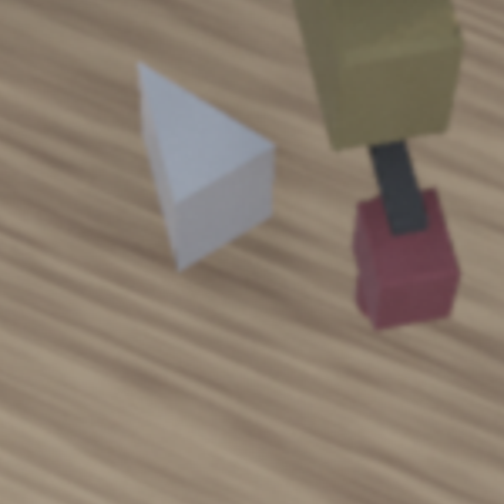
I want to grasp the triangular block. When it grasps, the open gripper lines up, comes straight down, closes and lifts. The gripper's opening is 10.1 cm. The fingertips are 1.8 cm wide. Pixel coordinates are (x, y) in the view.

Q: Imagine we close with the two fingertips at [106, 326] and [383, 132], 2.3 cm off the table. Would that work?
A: No.
